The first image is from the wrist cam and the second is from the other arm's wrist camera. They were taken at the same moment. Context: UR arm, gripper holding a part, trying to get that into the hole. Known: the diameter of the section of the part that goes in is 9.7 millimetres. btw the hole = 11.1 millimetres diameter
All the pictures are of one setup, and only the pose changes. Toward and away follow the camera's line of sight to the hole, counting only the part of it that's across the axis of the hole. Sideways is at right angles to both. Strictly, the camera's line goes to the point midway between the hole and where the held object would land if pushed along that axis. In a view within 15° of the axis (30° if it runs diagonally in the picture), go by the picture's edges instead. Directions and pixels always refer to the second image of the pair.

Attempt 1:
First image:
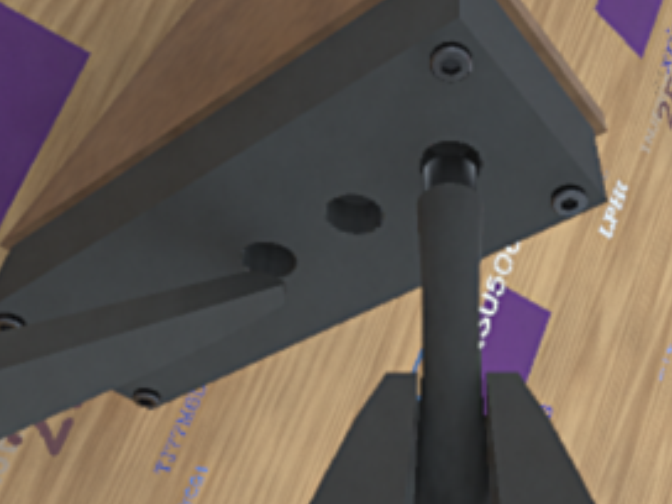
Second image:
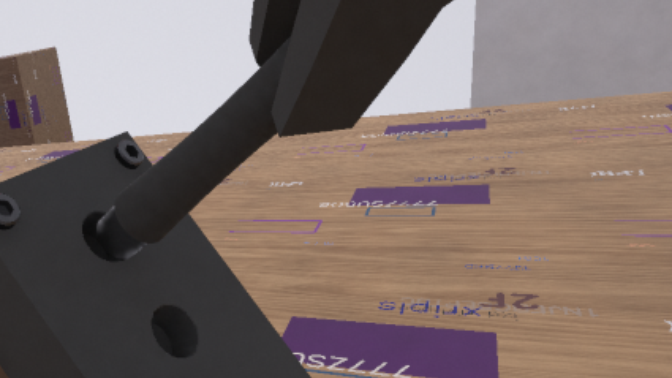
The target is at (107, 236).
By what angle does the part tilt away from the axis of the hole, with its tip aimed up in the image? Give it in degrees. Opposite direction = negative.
0
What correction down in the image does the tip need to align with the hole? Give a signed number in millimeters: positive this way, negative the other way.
-1.5

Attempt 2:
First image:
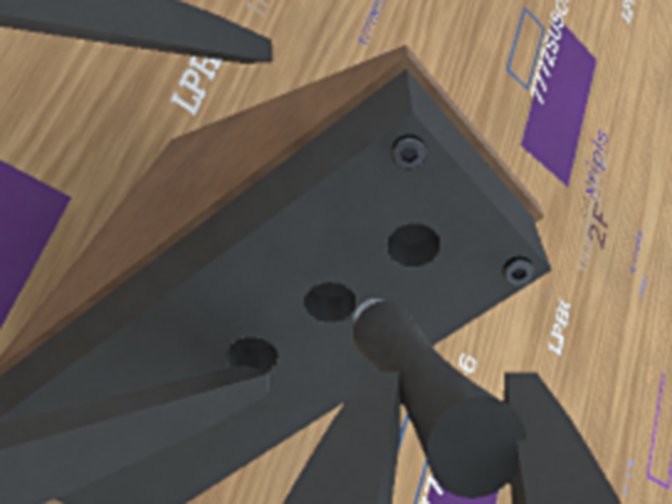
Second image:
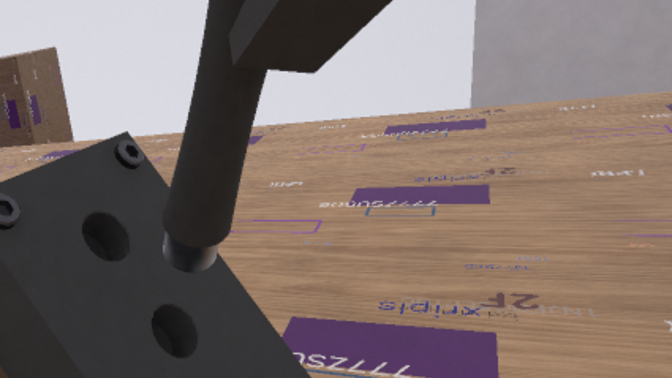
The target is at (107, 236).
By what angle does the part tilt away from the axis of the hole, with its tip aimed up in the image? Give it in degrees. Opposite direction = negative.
-26
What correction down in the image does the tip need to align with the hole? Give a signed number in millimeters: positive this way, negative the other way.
-12.2

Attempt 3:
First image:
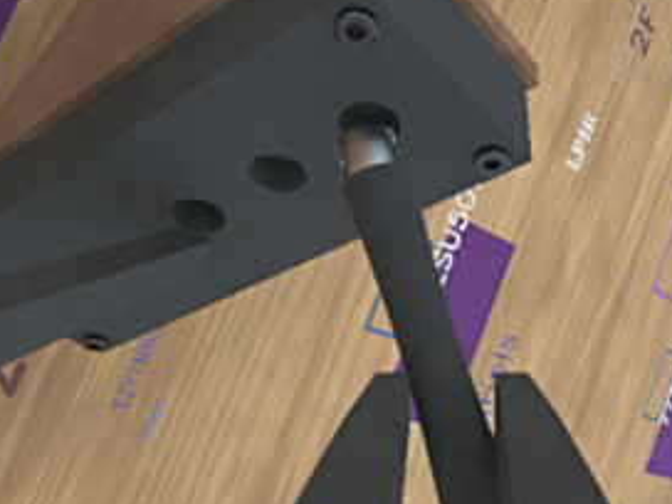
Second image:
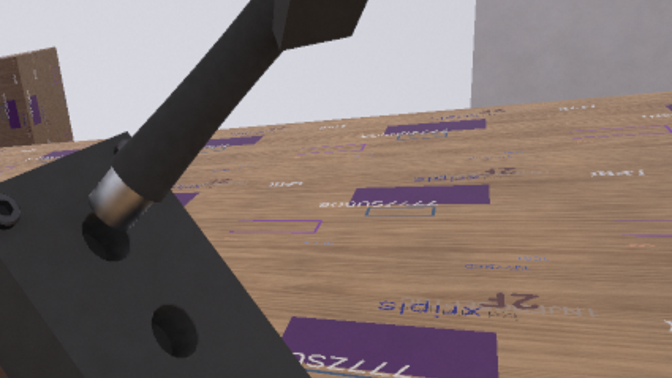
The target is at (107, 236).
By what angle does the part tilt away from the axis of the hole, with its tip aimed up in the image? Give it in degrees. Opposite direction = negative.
-5
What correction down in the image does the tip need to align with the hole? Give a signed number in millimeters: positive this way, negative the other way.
3.0

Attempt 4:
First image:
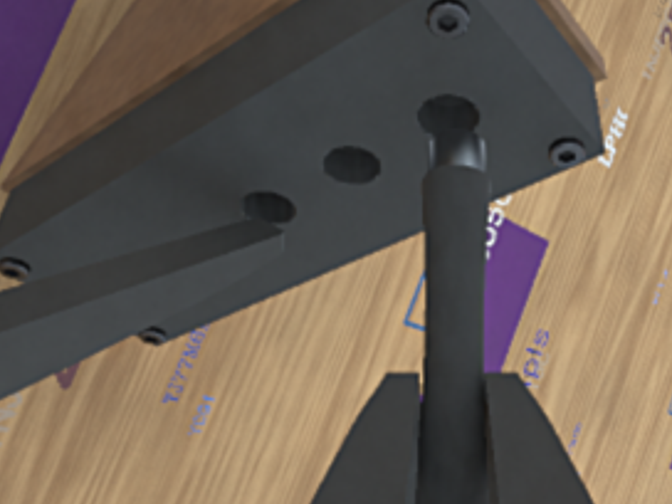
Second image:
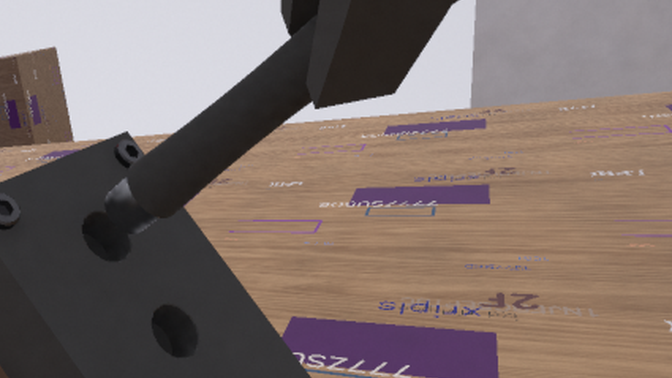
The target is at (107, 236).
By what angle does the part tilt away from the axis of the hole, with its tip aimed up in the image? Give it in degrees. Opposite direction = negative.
3
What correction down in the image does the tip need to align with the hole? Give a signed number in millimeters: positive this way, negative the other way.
1.1

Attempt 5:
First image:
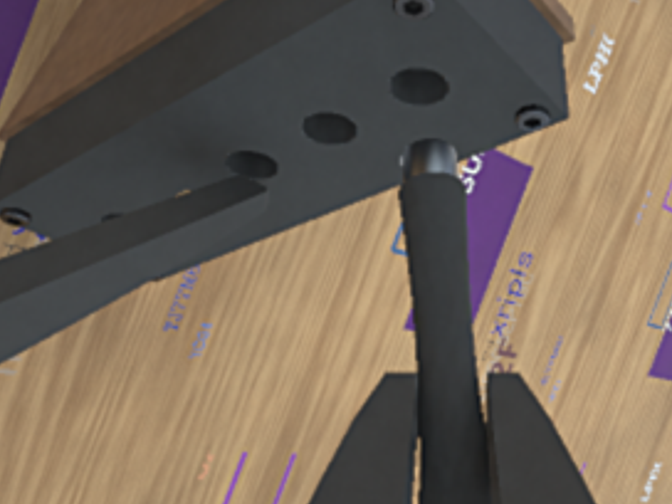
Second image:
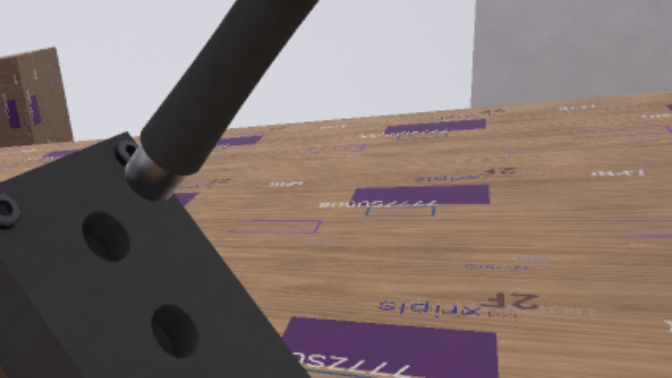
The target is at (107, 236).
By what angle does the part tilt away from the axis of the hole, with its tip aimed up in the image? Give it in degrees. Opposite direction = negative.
-8
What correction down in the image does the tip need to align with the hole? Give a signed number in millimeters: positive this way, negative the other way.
2.2

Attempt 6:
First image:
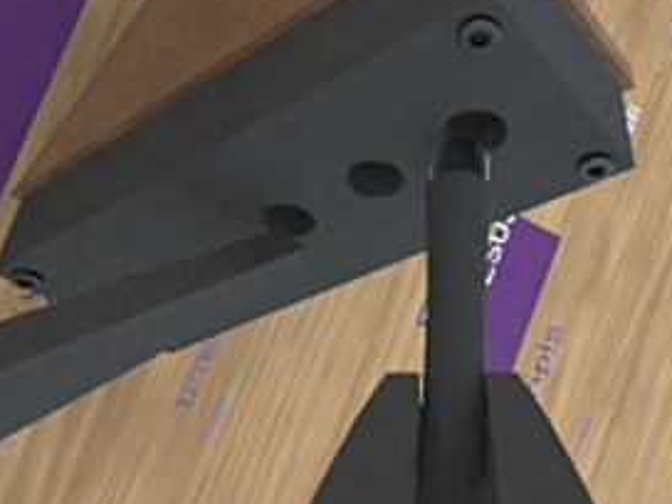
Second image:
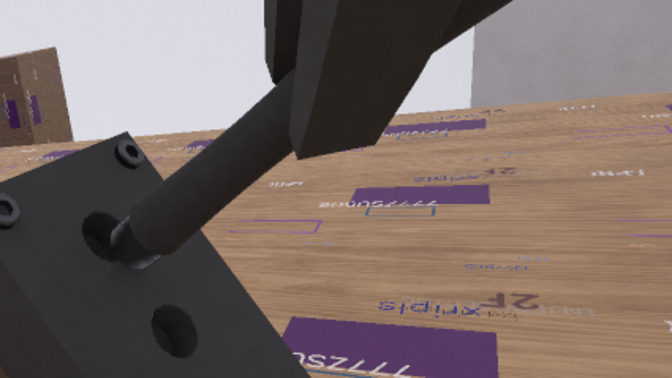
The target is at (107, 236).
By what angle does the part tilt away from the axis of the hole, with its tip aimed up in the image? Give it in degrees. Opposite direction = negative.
0
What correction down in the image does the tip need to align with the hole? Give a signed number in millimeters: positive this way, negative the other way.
-4.7
